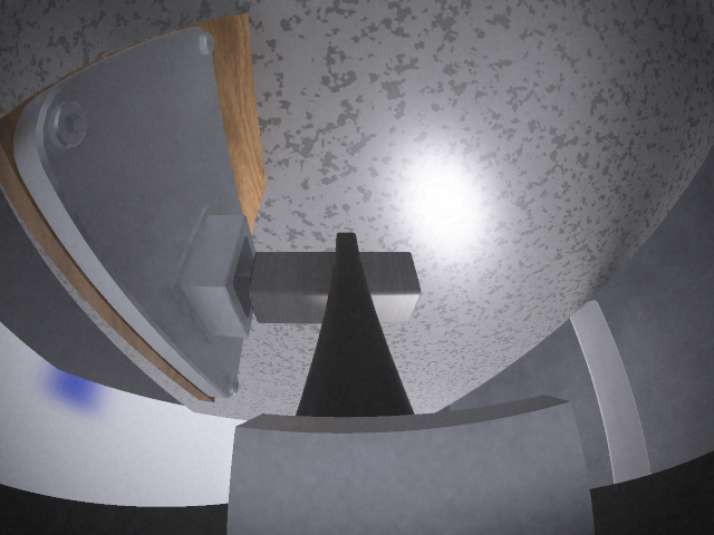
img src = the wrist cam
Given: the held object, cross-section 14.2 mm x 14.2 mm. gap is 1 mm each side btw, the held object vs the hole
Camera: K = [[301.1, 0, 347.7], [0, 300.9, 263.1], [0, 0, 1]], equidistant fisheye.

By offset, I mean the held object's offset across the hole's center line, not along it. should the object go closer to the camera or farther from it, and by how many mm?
closer to the camera, 3.3 mm
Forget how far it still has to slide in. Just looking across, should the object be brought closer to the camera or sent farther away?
closer
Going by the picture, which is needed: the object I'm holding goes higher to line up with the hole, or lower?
higher
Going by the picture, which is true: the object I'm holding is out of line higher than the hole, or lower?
lower
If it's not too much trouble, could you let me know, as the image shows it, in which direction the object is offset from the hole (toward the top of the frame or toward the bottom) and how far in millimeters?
Toward the bottom of the frame, 2.7 mm
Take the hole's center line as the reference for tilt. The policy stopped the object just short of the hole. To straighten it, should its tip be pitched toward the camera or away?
Its tip should be pitched away from the camera.
